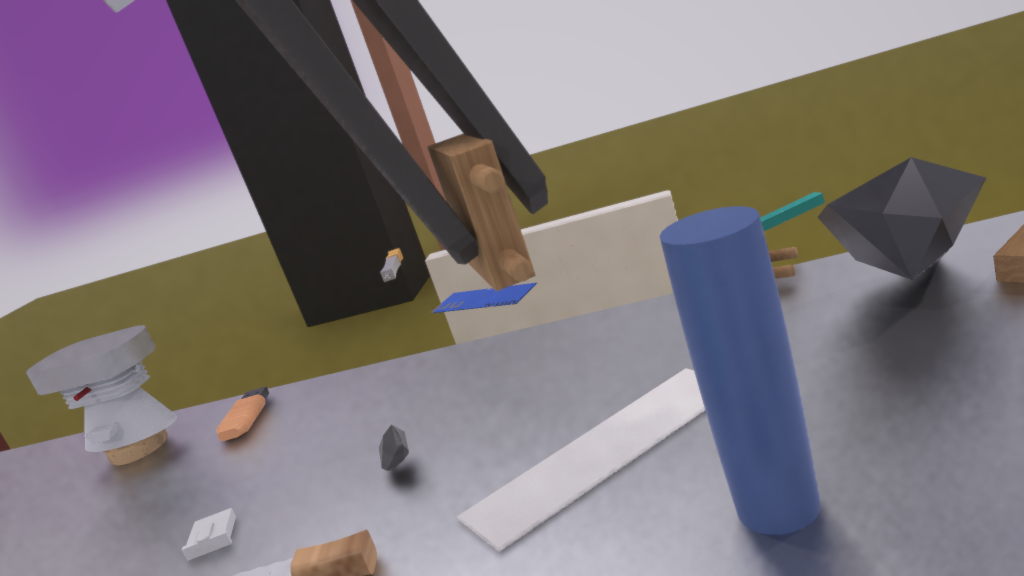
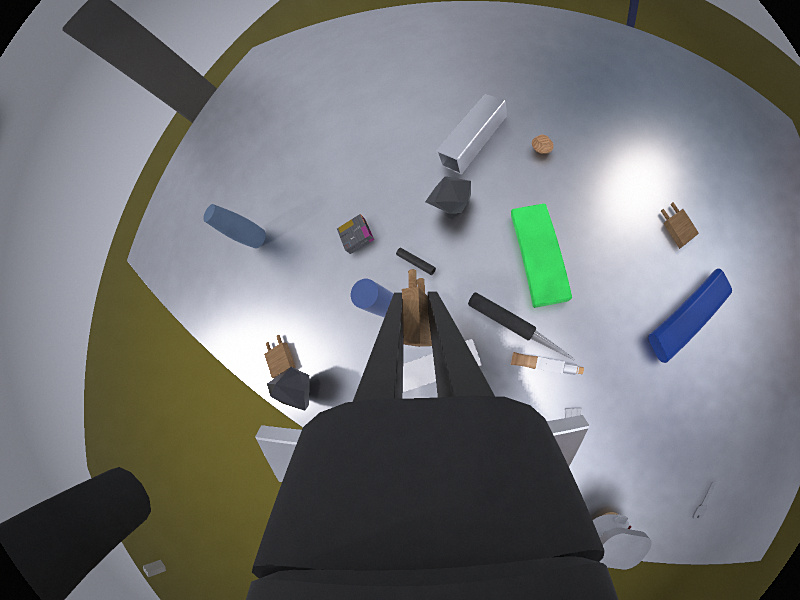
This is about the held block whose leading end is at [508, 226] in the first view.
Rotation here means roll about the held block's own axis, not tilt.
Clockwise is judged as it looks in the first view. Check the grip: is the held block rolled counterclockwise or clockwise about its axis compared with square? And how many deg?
16° clockwise
